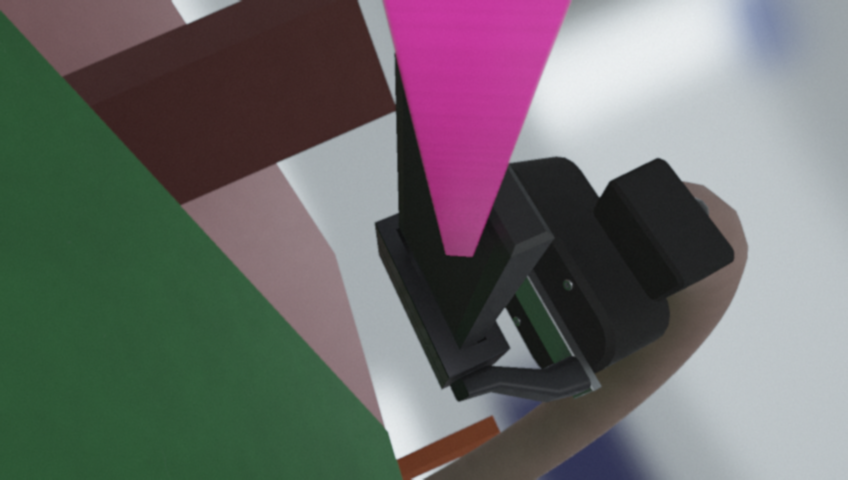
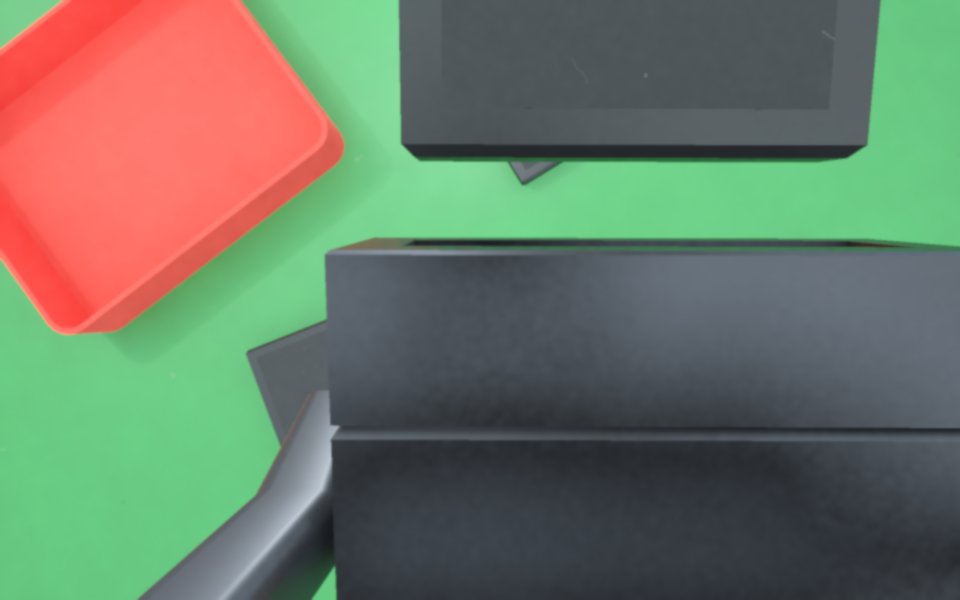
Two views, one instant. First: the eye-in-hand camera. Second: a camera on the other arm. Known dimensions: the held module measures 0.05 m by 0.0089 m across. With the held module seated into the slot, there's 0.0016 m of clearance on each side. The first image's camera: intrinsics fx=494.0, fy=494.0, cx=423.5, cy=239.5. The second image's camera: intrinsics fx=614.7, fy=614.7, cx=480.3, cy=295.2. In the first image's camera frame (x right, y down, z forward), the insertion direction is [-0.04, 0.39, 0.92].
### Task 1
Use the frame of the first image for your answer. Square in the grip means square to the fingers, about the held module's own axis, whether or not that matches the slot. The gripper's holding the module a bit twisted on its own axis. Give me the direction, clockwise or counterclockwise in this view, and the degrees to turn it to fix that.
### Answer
Clockwise, 30°

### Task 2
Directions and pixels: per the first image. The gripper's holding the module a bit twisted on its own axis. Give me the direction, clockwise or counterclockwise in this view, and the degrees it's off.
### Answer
Counterclockwise, 30°

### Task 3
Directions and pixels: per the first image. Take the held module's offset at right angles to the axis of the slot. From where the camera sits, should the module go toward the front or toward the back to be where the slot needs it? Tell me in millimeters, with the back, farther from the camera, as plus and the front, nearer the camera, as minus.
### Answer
+3 mm

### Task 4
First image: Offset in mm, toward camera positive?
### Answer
3 mm

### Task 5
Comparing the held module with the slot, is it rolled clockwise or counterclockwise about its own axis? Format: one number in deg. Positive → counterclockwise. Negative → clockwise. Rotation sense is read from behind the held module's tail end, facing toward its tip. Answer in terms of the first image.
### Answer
0
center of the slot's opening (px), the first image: (439, 282)
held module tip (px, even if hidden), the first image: (438, 281)
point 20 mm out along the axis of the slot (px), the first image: (443, 263)
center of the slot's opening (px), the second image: (643, 243)
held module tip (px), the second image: (624, 160)
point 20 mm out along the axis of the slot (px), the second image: (650, 59)
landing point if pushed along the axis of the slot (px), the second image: (621, 242)
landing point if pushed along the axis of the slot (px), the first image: (437, 289)

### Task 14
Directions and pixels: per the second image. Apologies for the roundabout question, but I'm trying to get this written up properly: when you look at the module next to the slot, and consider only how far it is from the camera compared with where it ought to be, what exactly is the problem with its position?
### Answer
It's too far from the camera

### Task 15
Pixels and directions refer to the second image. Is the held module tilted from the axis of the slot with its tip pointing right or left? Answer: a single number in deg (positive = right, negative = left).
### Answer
0
